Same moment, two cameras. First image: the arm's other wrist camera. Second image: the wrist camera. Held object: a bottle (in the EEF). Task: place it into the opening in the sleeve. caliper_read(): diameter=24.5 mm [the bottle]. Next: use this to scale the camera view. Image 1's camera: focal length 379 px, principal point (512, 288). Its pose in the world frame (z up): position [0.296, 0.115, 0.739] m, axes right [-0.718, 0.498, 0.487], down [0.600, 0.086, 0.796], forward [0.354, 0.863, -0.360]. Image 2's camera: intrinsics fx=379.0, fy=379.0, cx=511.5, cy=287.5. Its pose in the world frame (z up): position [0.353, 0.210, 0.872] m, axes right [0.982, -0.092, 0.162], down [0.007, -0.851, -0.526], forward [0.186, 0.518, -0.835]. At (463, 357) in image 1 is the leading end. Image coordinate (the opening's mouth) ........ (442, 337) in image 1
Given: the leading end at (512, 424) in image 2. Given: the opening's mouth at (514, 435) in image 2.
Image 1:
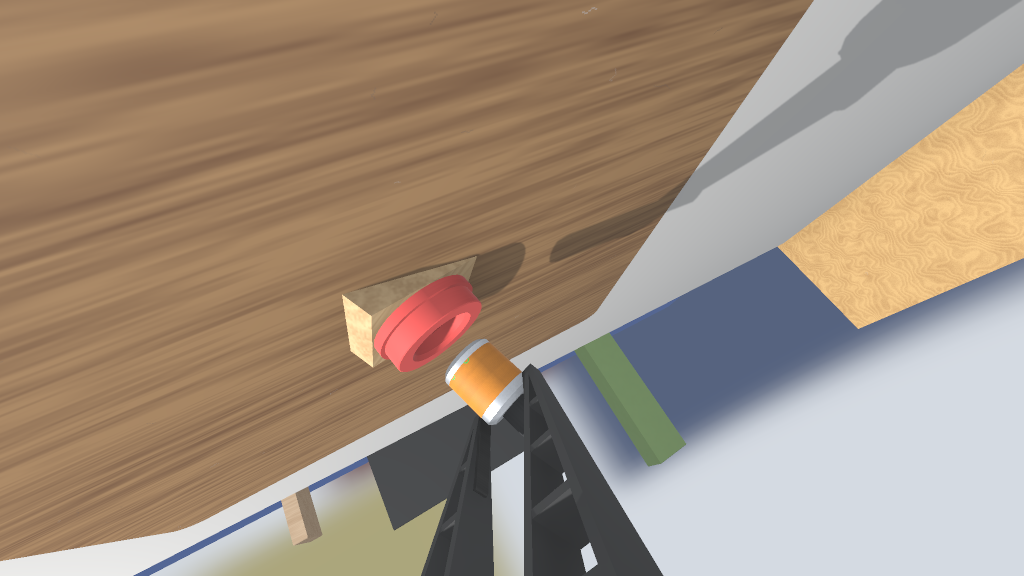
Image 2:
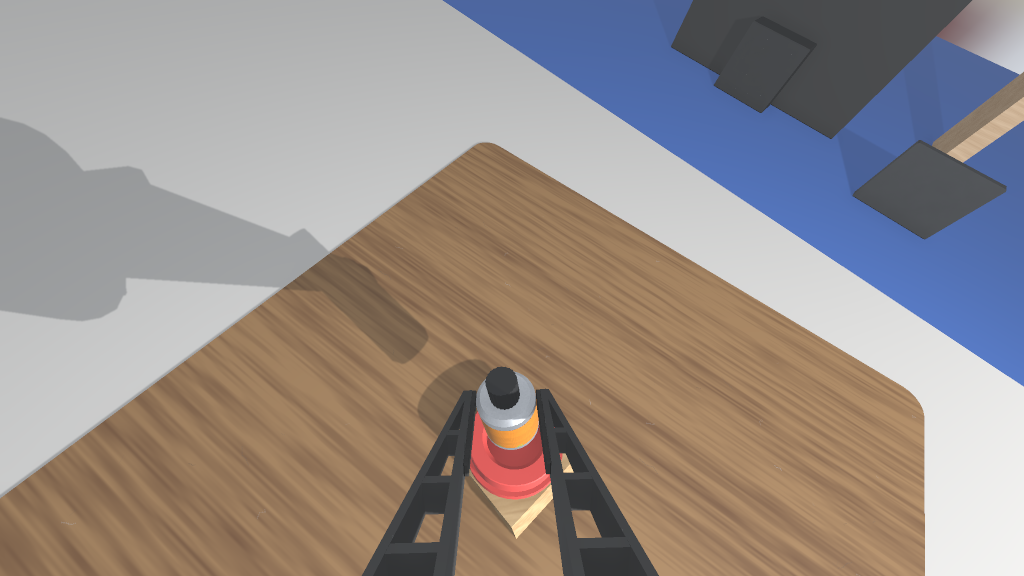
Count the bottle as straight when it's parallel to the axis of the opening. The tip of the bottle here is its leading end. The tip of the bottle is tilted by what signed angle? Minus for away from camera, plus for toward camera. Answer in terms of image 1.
-3°
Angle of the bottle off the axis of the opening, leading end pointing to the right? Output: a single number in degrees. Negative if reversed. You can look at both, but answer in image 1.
-6
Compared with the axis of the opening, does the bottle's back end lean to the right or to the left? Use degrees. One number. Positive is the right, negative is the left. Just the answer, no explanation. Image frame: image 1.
6
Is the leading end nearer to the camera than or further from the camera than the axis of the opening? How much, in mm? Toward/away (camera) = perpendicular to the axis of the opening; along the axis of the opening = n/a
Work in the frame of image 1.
Nearer, 0.1 mm
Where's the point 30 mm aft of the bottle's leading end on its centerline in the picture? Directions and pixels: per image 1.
(515, 407)
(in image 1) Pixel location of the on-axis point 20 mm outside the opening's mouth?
(472, 372)
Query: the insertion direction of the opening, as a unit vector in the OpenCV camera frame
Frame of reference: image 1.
[-0.67, -0.71, 0.24]
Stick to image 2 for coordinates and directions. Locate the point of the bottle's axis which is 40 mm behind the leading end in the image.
(501, 381)
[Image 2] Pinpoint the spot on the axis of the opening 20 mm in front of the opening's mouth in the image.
(514, 418)
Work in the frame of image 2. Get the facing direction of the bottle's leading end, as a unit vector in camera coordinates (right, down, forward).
[0.10, 0.67, 0.74]
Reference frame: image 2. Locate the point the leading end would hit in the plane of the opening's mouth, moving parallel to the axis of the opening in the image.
(512, 434)
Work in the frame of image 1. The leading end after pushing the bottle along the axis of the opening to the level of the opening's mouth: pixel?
(444, 335)
